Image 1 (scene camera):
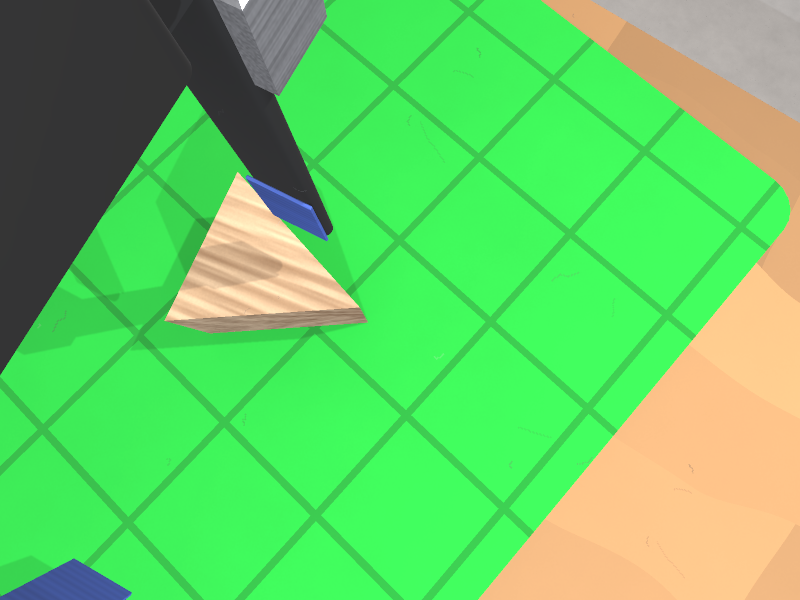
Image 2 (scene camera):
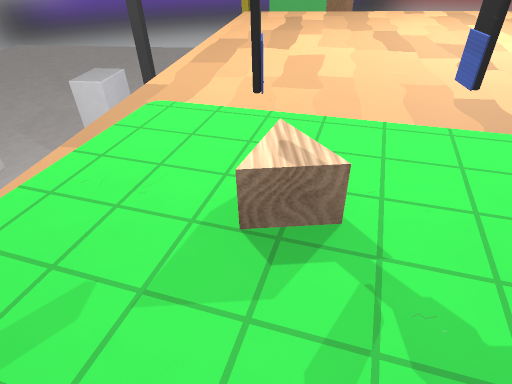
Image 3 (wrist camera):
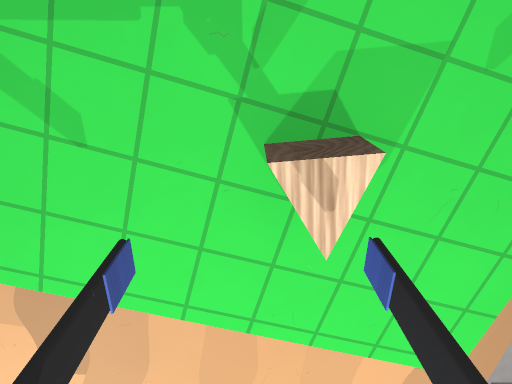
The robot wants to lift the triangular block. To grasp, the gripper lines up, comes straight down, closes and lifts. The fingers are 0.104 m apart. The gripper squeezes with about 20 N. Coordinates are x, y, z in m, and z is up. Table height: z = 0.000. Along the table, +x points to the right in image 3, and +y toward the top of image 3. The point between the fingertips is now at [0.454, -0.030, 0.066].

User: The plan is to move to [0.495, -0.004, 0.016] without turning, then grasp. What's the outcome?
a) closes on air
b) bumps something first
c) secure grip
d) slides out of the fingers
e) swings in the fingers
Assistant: c

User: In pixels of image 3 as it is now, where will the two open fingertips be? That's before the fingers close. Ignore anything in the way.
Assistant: [231, 165] and [414, 165]

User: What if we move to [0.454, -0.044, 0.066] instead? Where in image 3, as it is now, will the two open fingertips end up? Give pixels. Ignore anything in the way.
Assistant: [137, 281] and [362, 279]

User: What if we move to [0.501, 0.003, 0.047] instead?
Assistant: [240, 171] and [462, 170]
